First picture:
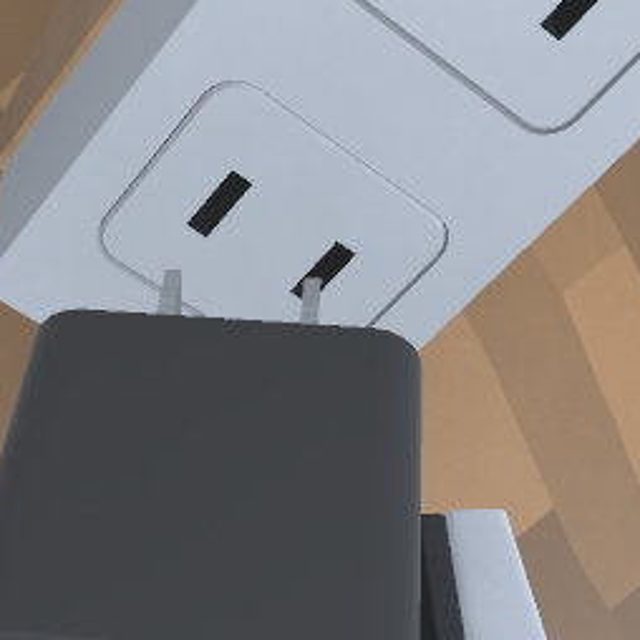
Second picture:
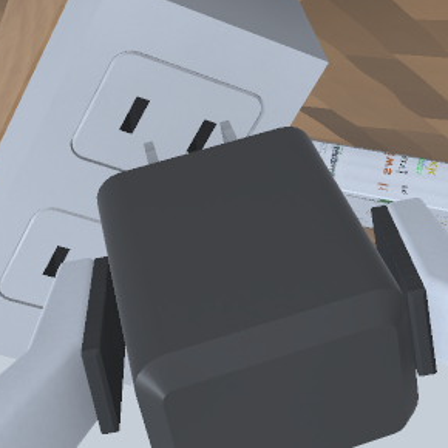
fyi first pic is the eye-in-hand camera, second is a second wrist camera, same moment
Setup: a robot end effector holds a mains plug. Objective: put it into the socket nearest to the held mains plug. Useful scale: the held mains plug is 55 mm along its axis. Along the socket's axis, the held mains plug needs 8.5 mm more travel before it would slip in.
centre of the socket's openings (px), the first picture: (271, 239)
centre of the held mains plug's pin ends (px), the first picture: (242, 299)
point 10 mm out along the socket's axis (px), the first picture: (274, 298)
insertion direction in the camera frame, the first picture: [0.03, -0.68, 0.73]
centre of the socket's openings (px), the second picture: (168, 126)
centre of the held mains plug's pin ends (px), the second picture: (189, 146)
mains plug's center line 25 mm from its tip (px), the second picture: (225, 242)
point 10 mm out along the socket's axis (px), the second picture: (174, 161)
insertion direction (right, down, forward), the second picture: [-0.14, -0.47, 0.87]
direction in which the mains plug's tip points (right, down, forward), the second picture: [-0.23, -0.41, 0.88]
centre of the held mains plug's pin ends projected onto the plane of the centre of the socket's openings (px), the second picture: (183, 117)
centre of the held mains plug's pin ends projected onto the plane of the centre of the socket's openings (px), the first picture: (241, 250)

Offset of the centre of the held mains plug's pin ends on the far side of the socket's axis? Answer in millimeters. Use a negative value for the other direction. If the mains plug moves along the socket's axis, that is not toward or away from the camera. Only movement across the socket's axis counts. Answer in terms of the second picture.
-1.3

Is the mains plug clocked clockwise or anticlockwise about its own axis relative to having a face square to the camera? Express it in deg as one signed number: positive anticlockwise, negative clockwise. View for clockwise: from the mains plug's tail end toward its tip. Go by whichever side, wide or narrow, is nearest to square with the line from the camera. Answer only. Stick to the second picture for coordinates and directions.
-7

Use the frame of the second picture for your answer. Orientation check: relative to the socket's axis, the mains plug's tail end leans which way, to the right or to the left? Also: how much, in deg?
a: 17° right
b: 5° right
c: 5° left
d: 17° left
b

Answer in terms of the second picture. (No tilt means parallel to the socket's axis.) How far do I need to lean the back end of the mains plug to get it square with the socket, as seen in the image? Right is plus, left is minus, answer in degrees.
-5°

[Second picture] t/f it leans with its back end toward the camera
true

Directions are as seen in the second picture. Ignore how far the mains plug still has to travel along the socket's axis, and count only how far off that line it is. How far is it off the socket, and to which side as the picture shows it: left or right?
2.8 mm to the right

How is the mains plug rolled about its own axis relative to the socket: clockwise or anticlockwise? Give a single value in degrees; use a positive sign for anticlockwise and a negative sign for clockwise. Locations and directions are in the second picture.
36

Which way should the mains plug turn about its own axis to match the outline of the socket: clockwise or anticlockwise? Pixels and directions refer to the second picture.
clockwise

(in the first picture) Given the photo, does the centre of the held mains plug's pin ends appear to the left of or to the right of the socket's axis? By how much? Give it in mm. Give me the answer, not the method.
left, 2.9 mm

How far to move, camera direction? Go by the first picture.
1.1 mm toward the camera.

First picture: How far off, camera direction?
1.1 mm too far from the camera.
